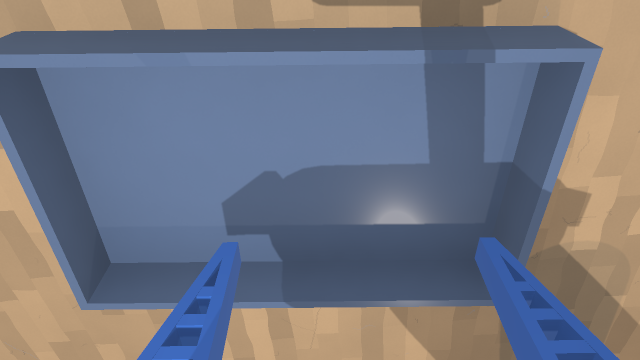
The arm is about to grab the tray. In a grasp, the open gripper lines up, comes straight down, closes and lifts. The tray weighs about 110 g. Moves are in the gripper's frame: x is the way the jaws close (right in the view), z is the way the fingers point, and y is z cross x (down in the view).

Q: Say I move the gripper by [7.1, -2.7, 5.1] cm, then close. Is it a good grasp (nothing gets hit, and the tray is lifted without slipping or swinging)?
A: Yes
